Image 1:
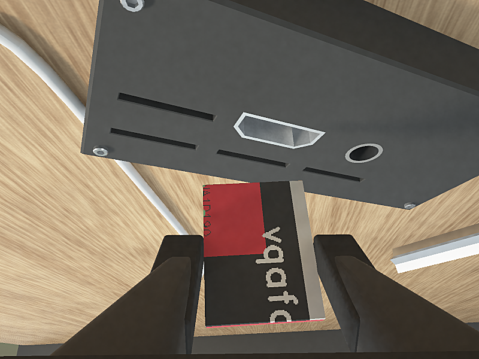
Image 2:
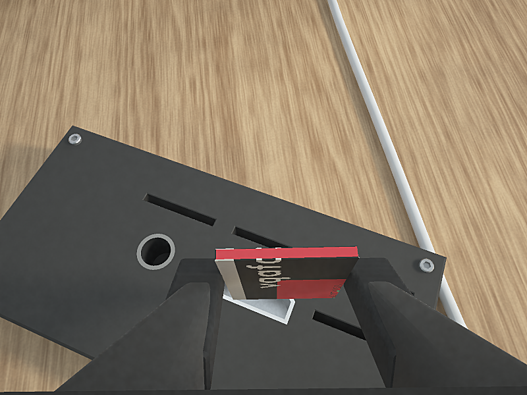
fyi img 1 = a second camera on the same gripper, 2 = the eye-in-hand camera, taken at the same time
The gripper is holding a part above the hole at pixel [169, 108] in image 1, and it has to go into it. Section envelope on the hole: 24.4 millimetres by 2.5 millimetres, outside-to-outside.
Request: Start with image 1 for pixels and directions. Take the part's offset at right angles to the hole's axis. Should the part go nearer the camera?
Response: Yes
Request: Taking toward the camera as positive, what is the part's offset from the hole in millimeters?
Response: -4.6 mm
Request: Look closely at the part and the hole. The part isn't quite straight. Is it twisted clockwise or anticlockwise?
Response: anticlockwise
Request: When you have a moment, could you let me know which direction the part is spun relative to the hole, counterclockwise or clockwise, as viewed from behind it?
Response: Counterclockwise
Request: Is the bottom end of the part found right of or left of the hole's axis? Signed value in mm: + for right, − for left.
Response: +20.5
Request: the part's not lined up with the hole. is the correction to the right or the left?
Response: to the left
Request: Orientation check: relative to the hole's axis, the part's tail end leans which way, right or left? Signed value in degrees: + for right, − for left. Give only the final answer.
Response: +1
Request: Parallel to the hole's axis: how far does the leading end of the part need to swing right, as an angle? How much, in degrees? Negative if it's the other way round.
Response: +1
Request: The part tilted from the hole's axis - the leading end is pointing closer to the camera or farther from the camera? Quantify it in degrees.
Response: 2° farther
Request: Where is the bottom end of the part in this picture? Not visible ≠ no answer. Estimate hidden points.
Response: (252, 184)
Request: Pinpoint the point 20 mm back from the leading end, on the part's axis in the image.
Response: (260, 265)
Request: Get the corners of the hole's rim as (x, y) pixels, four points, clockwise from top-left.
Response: (119, 93), (216, 116), (212, 121), (118, 99)
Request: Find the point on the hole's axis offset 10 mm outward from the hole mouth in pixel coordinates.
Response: (167, 141)
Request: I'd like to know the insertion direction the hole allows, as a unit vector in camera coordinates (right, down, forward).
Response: [-0.04, -0.88, 0.47]
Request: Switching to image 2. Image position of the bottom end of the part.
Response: (283, 294)
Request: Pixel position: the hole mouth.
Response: (356, 331)
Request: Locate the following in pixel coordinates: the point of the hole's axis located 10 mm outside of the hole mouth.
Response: (363, 324)
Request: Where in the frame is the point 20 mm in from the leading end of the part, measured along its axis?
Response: (285, 272)
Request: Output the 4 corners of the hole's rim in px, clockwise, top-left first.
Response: (315, 310), (401, 344), (399, 353), (312, 318)
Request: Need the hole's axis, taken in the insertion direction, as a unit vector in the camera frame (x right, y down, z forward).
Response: [0.01, 0.46, 0.89]
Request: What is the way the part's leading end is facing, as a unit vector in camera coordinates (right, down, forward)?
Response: [0.03, 0.43, 0.90]
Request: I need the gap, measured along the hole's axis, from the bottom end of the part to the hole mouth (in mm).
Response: 19.3
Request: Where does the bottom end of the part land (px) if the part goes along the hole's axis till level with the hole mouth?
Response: (281, 311)
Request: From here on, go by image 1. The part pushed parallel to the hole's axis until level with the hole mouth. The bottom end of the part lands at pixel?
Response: (248, 120)
